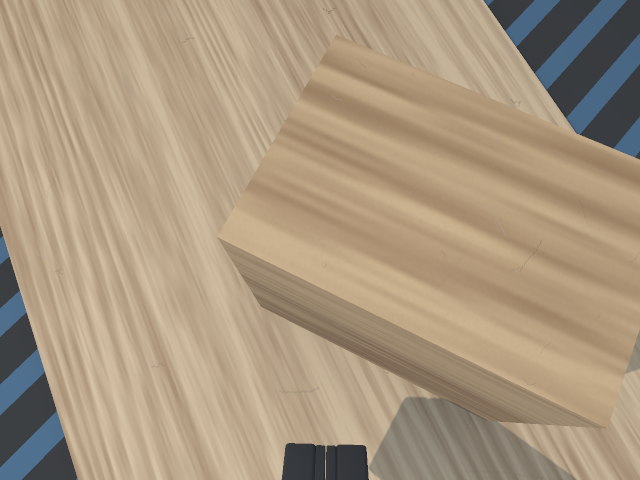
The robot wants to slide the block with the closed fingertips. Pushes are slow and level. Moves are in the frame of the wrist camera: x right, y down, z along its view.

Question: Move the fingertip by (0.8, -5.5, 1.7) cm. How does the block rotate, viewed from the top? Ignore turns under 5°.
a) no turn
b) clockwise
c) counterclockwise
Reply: b

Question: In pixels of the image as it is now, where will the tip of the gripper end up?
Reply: (353, 248)

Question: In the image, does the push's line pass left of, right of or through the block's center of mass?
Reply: Left of it
